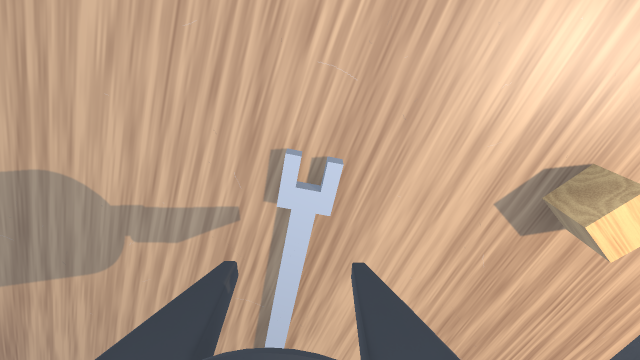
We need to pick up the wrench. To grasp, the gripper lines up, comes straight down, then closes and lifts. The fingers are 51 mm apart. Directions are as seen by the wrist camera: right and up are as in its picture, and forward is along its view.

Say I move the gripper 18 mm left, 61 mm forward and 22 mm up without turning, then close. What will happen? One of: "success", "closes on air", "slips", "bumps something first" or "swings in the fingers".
bumps something first
